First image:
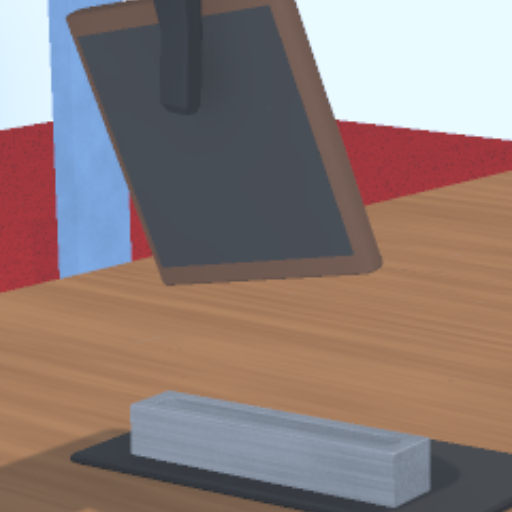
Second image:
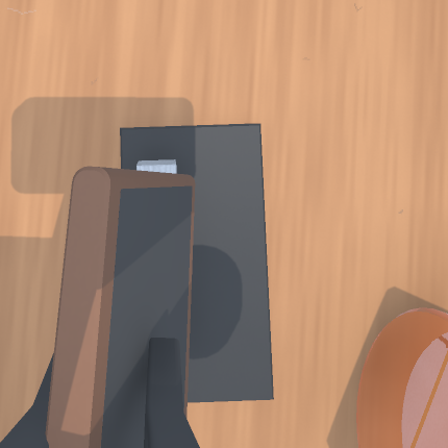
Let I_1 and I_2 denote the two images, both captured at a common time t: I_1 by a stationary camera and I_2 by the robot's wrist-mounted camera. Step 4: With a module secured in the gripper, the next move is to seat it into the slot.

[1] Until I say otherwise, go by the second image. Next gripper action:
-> Tilt the module's back end 14° right and 11° farther from the camera, pivoting on its leading end. Twist it 4° counterclockwise, as seen from its back end. Move the module 6.7 mm left and 5.8 mm farther from the camera. Then push it straight in.
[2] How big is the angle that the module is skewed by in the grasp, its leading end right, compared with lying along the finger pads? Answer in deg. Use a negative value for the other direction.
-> 15
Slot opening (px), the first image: (275,420)
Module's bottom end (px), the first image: (269,275)
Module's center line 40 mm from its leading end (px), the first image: (213,116)
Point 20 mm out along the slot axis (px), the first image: (273,336)
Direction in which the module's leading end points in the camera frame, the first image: [0.32, 0.89, 0.32]
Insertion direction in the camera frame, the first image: [0.02, 0.97, 0.25]
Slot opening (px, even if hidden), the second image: (159,269)
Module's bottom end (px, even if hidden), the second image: (180,293)
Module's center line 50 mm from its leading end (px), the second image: (118,365)
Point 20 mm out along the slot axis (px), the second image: (158,294)
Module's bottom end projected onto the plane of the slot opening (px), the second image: (177,252)
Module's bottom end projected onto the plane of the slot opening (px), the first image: (272,409)
